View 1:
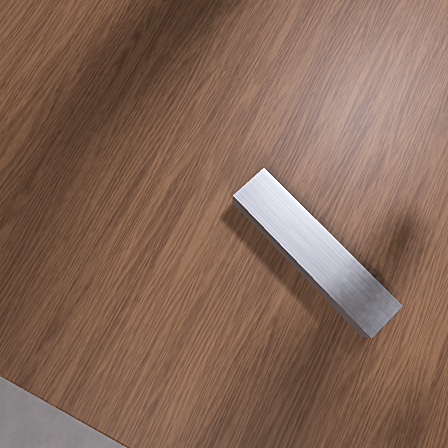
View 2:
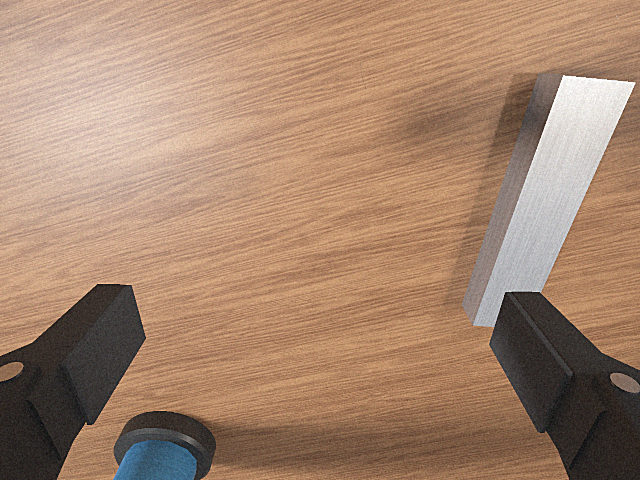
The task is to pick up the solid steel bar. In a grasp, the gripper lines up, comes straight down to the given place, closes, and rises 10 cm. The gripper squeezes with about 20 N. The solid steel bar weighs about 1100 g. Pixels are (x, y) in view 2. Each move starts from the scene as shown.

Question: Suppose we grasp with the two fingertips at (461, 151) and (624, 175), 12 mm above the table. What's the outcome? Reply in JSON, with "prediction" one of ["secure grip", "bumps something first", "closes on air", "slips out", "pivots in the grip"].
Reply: {"prediction": "pivots in the grip"}

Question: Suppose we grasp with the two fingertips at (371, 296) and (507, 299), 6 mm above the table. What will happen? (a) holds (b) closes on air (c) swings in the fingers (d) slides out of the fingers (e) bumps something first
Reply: e

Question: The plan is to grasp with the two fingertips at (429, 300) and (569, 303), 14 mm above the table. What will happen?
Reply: It swings in the fingers, since they grip too far from its center of mass.

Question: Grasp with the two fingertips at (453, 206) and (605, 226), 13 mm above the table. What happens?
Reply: It's held firmly, and lifts cleanly.

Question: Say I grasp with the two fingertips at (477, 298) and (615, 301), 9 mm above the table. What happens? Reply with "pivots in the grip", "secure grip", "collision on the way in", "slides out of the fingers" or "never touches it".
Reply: collision on the way in

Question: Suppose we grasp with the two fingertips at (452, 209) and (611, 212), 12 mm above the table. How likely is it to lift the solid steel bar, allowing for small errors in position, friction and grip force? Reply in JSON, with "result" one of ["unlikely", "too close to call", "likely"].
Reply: {"result": "likely"}
